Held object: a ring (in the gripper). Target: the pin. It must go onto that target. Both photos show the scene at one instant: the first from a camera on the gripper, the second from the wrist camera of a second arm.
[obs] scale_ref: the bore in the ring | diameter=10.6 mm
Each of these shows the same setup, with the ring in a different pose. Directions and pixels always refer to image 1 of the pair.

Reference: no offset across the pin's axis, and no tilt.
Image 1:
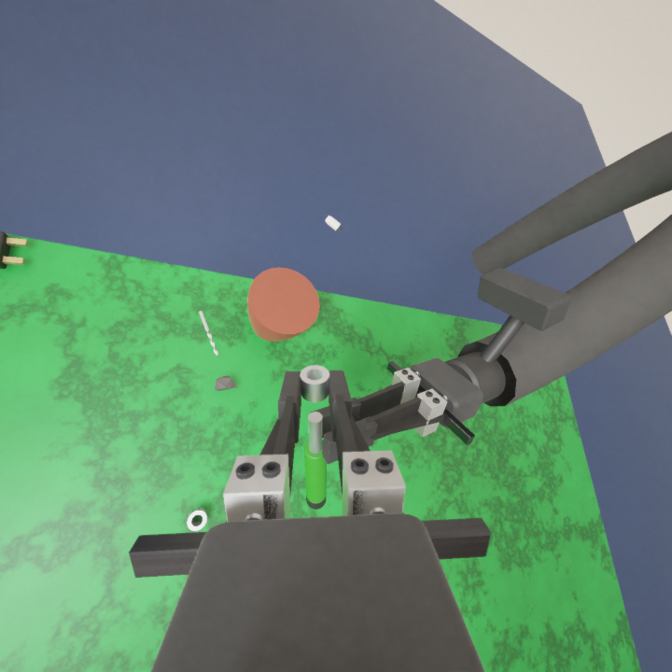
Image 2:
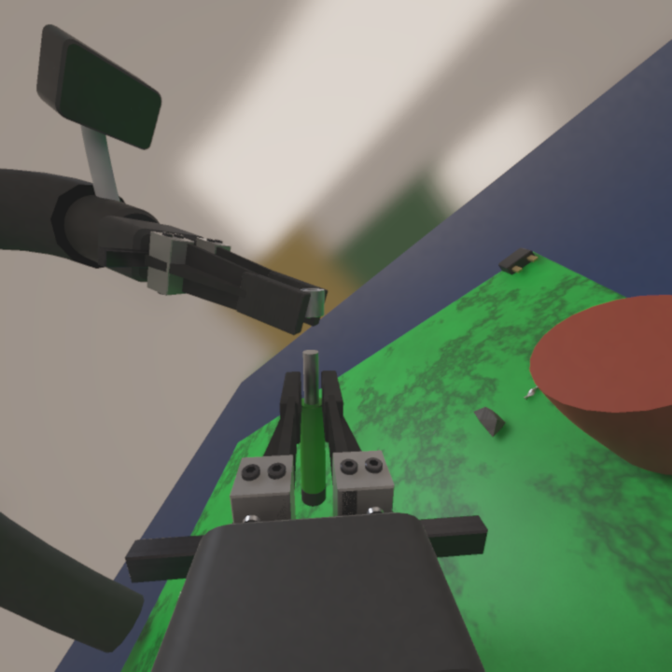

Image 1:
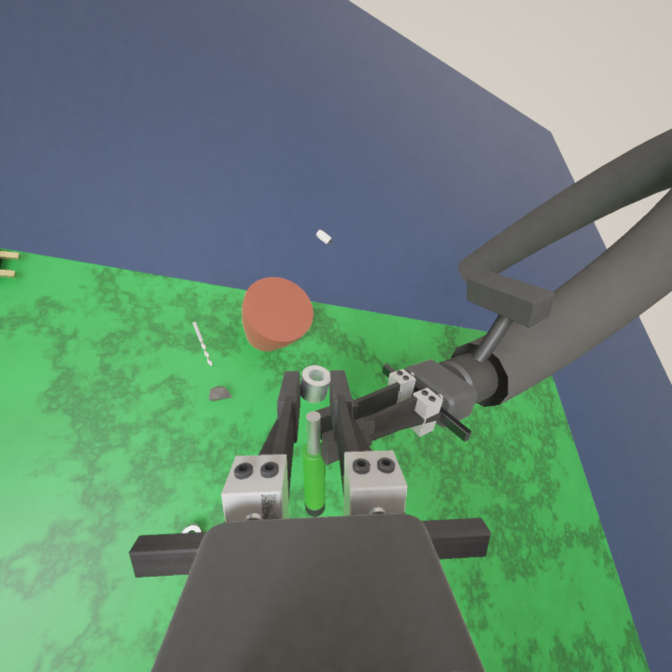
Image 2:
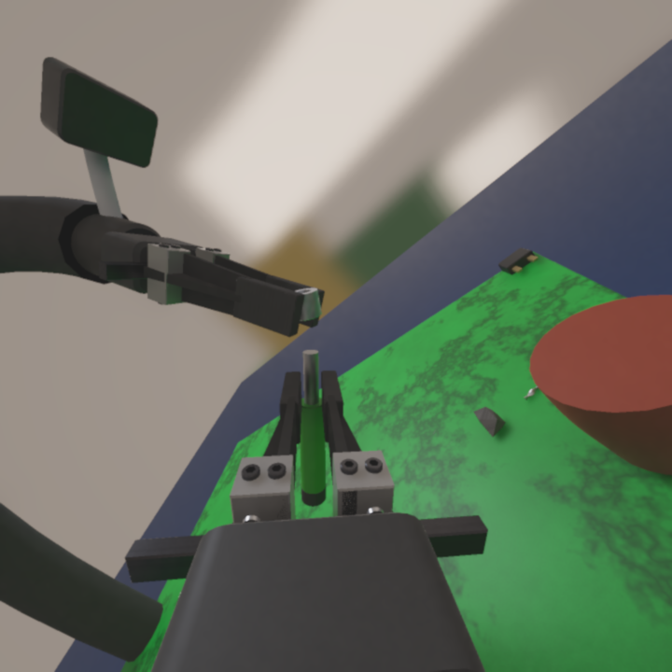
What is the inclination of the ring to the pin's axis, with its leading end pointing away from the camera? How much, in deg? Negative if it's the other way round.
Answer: +6
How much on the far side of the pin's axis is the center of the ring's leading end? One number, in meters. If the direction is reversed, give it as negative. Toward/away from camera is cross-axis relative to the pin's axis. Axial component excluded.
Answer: -0.002
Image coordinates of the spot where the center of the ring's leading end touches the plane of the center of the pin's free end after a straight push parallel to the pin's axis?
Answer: (313, 418)

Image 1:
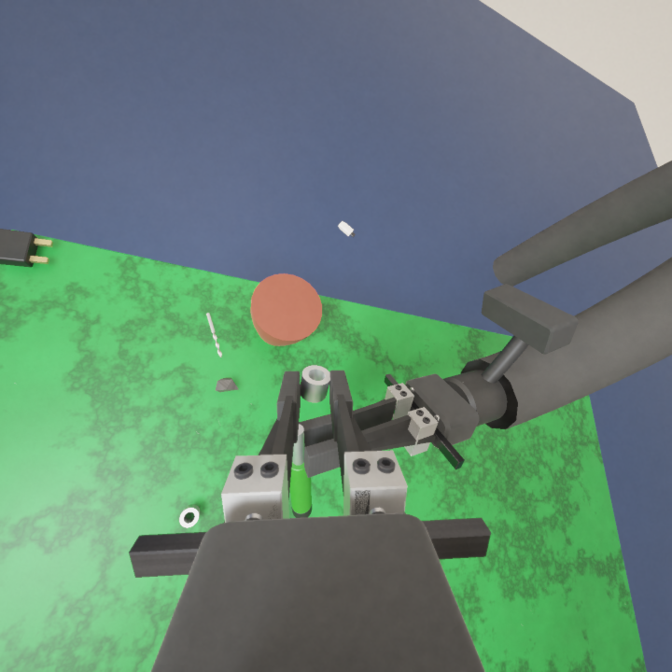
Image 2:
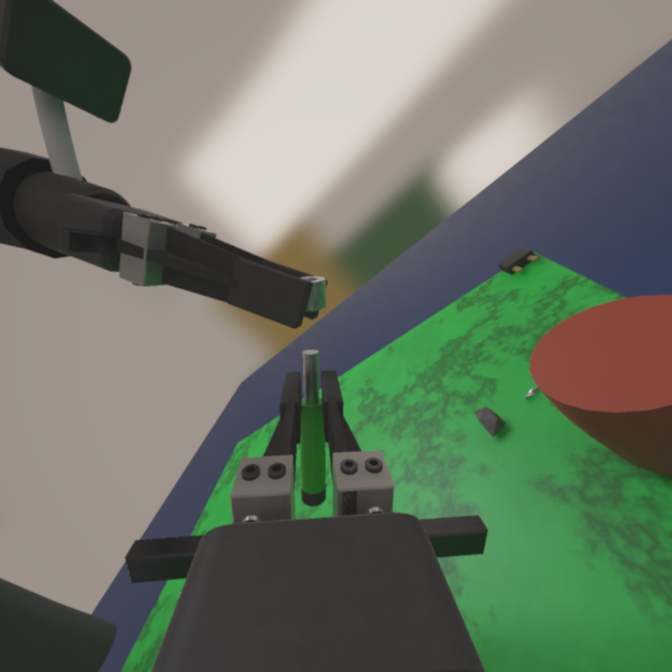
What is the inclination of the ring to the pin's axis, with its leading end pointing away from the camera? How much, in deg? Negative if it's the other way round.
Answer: +1
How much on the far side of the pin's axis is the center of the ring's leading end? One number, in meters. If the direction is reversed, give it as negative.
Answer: +0.004
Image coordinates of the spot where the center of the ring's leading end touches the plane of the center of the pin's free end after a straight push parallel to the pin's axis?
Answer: (313, 423)

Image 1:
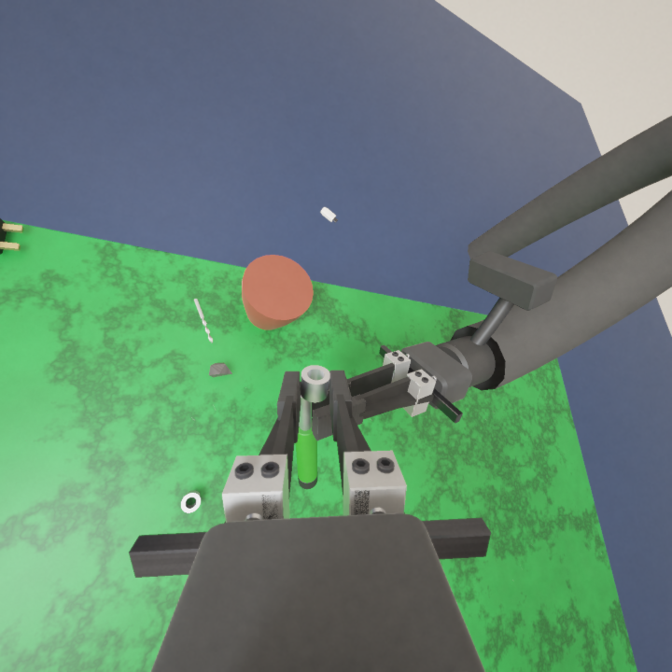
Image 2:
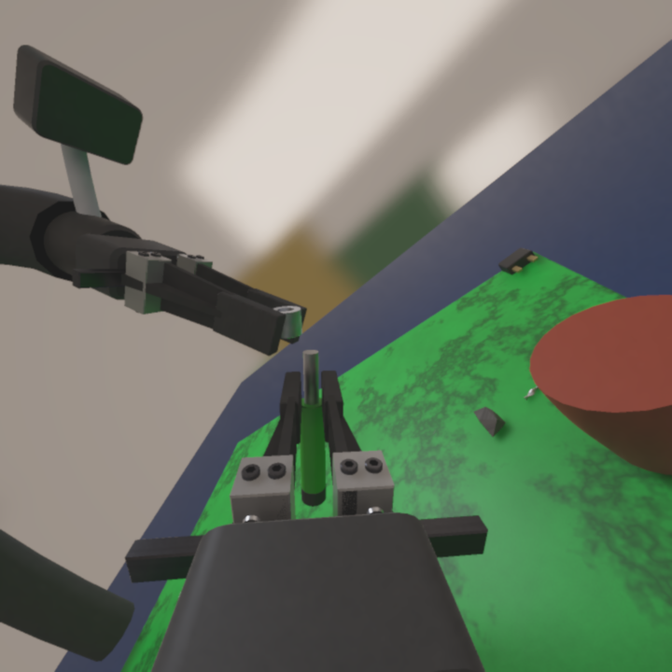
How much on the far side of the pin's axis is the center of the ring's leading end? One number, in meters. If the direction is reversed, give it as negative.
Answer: -0.012
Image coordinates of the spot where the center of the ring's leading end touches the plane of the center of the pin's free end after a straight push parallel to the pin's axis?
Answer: (314, 405)

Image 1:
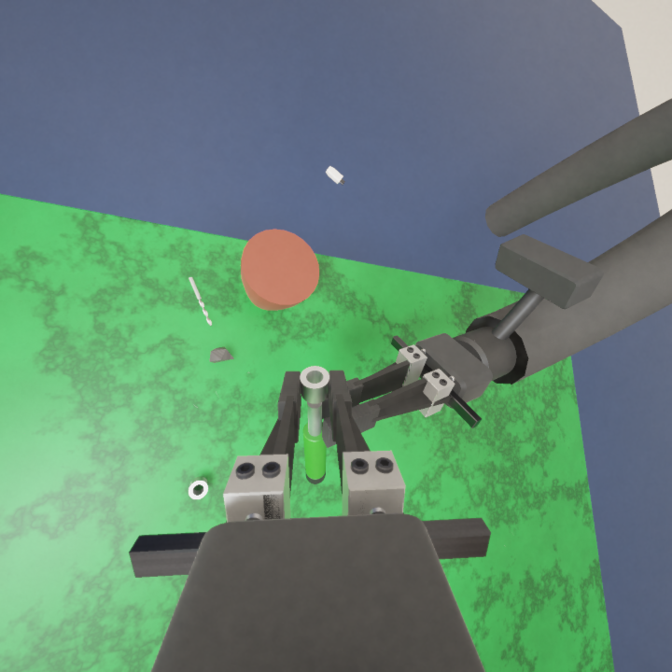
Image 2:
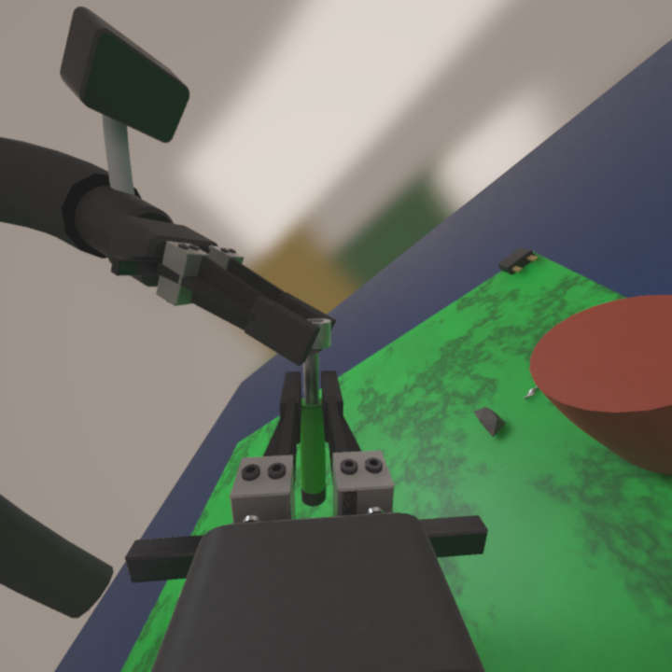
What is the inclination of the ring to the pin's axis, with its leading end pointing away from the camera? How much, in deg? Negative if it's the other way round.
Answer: 0
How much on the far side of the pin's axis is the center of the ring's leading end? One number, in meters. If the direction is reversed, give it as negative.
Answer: +0.004
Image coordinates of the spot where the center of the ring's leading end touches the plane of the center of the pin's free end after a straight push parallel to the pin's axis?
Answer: (315, 396)

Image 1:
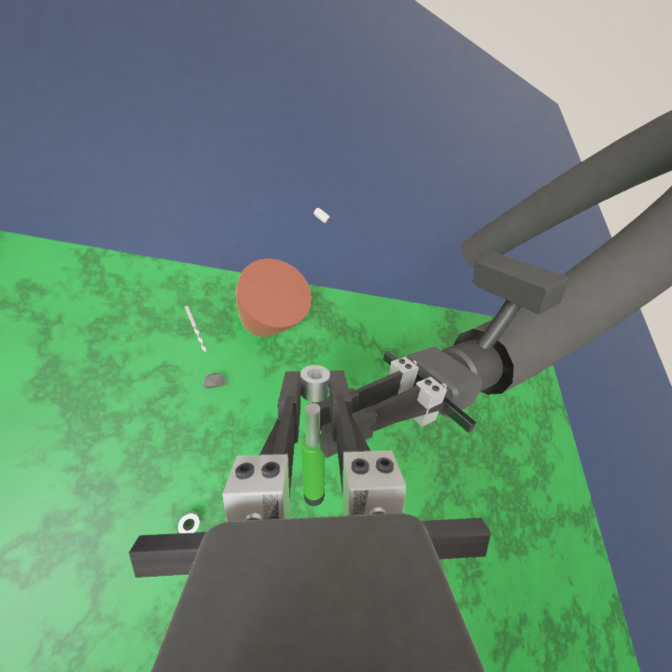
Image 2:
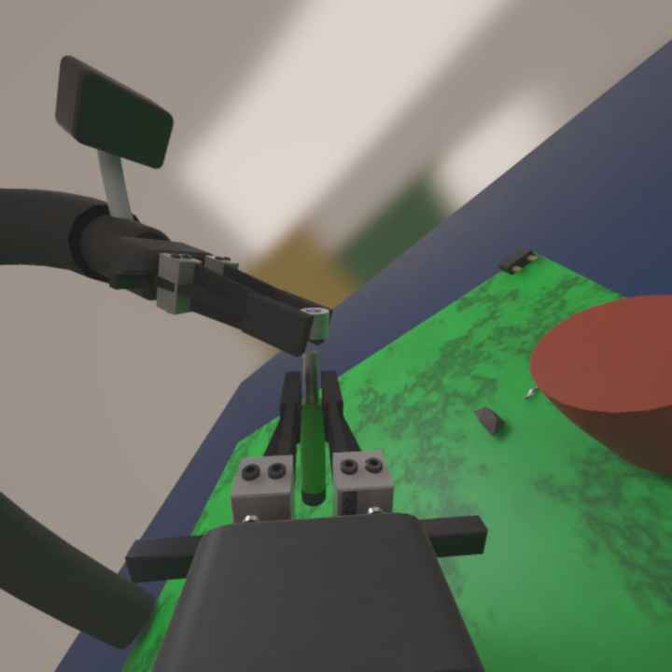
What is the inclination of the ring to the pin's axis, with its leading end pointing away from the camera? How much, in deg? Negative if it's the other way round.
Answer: -2
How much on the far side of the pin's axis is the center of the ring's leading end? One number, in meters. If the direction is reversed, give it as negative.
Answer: +0.003
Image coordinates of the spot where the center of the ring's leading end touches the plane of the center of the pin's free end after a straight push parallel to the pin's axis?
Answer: (314, 404)
